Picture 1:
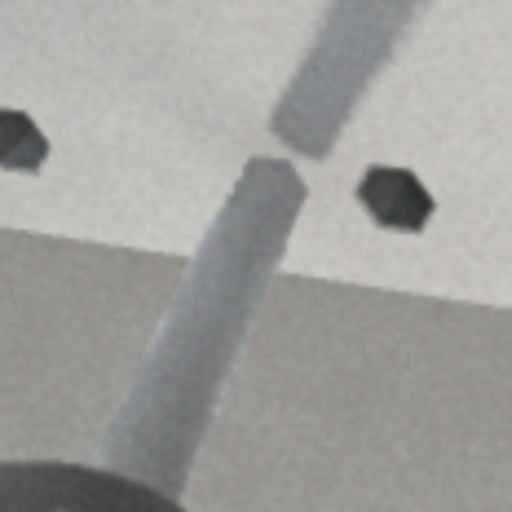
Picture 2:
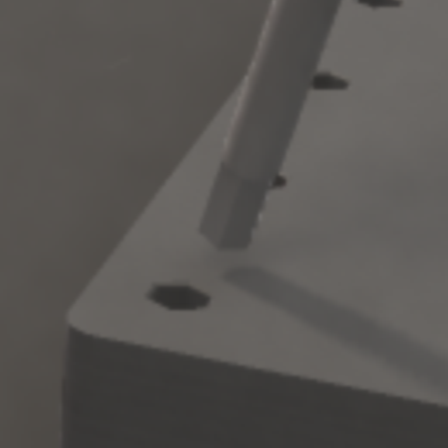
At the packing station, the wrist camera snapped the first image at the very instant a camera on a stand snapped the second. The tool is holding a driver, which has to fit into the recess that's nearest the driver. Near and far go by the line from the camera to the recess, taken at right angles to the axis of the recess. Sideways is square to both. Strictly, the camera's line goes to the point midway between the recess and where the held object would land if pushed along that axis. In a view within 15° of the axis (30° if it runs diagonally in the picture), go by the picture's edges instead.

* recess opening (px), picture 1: [394, 199]
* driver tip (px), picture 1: [270, 187]
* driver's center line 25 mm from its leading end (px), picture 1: [207, 323]
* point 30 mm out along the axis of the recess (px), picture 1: [226, 451]
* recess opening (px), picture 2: [180, 295]
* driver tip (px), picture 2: [225, 234]
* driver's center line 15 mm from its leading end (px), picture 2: [264, 121]
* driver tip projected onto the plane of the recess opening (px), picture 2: [222, 266]
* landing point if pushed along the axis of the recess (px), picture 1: [289, 161]
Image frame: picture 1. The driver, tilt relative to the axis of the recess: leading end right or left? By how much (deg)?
5° left
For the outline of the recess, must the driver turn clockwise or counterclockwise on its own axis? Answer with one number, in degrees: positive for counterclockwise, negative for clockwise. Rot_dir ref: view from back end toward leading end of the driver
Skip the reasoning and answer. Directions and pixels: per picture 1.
0
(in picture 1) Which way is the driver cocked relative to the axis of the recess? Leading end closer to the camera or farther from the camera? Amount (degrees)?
21° farther
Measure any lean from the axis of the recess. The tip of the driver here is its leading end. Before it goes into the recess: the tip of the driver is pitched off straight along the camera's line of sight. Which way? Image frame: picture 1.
Away from the lens
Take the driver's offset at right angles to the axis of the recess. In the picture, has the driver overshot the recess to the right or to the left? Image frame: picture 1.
It has overshot to the left.
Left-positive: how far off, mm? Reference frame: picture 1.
8.0 mm
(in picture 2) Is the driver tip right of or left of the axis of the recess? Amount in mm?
3.8 mm right
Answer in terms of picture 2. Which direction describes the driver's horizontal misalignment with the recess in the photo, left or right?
Right
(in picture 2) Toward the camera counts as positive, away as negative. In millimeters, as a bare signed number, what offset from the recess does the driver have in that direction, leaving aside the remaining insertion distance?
-7.5
